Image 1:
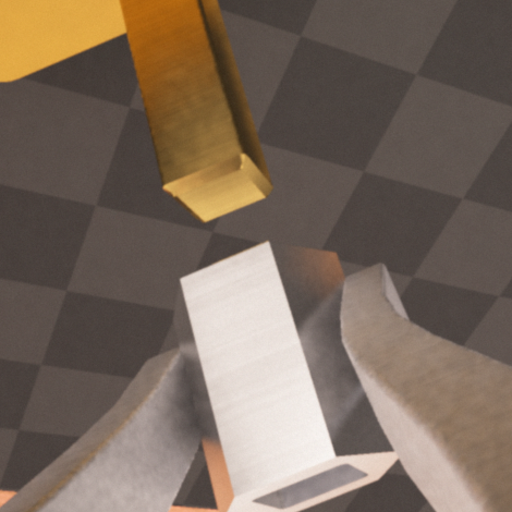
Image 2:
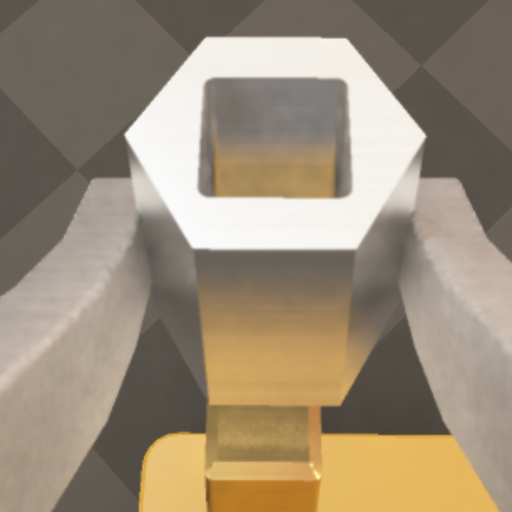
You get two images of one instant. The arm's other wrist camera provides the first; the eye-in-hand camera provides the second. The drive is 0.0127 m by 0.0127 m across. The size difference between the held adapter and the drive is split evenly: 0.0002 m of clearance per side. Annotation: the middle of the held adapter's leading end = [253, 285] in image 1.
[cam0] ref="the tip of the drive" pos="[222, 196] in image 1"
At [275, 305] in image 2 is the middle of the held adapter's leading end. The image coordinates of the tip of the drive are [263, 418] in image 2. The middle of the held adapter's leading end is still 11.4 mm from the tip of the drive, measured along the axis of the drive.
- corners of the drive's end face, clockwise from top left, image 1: [173, 195], [242, 167], [268, 197], [203, 223]
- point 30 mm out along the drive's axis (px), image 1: [274, 392]
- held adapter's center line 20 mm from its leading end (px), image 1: [291, 413]
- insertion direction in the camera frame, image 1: [-0.30, -0.85, 0.43]
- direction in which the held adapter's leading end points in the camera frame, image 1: [-0.32, -0.84, 0.45]
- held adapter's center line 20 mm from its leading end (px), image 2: [275, 201]
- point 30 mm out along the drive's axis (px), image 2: [268, 276]
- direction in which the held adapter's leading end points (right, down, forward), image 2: [0.00, 0.65, 0.76]
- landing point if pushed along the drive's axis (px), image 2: [273, 355]
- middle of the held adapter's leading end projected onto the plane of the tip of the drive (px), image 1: [235, 218]

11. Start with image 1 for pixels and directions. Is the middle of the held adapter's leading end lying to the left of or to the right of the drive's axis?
right

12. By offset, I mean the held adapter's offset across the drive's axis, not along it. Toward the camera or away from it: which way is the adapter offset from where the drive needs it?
Away

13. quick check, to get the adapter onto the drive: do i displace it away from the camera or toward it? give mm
toward the camera, 7.5 mm

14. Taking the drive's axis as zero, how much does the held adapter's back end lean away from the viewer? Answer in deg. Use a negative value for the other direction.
-1

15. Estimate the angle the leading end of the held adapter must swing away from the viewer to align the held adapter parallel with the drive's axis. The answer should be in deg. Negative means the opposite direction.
-1

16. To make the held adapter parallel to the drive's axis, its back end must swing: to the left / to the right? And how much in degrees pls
1° left

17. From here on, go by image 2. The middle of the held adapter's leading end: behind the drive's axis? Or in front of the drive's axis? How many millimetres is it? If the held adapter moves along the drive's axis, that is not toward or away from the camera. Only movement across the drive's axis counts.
7.5 mm behind

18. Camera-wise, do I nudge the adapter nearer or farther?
nearer
